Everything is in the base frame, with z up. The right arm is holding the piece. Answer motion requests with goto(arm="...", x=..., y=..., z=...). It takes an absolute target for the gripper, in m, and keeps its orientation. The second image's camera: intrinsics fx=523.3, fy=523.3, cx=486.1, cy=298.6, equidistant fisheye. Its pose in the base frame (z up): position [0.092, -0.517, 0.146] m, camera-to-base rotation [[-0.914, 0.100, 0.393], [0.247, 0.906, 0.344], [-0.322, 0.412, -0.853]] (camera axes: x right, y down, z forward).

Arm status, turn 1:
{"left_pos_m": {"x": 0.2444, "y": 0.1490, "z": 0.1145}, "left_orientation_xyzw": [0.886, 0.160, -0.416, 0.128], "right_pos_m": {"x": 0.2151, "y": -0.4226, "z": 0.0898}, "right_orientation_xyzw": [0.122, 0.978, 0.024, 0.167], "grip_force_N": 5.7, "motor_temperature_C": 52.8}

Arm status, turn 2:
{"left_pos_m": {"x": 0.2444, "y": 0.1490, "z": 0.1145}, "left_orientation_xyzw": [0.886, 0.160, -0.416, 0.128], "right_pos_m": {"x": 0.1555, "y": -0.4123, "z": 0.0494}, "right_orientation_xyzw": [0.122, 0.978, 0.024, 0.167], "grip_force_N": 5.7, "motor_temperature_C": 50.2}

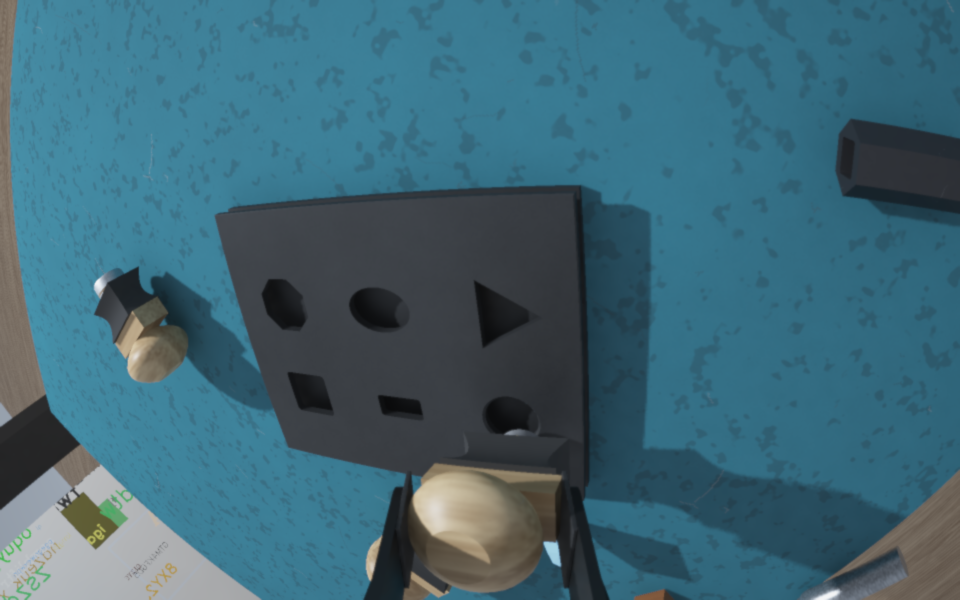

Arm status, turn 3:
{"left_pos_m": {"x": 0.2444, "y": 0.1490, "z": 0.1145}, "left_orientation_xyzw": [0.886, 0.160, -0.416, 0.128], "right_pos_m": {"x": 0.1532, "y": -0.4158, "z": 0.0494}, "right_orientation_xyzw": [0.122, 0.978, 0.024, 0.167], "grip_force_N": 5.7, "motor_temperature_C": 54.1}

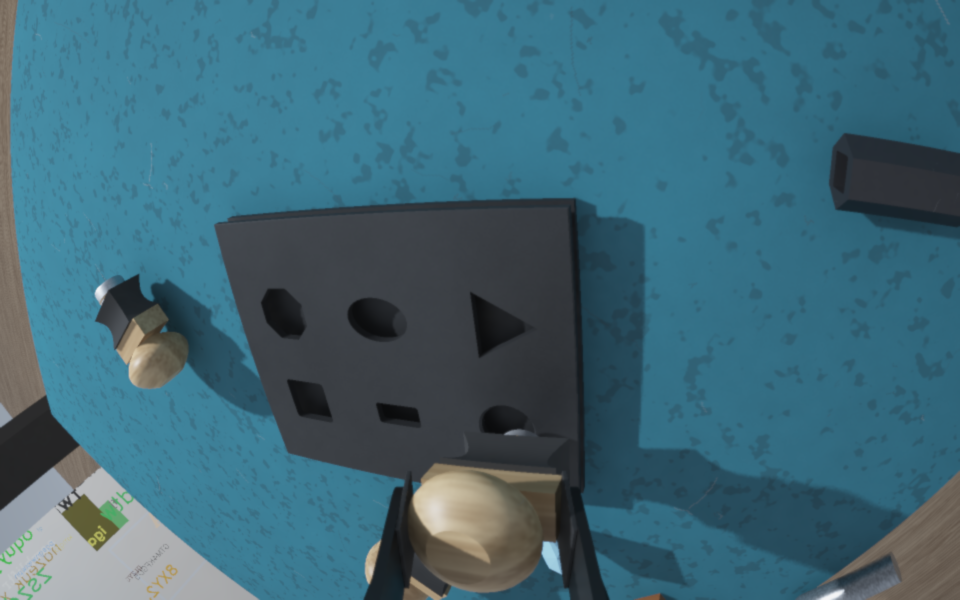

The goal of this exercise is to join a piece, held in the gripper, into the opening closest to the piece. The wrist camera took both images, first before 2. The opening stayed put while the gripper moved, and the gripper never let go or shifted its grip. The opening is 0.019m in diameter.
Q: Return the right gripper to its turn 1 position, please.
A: goto(arm="right", x=0.2151, y=-0.4226, z=0.0898)

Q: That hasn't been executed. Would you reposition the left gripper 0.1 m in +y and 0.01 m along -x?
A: goto(arm="left", x=0.2344, y=0.2490, z=0.1145)
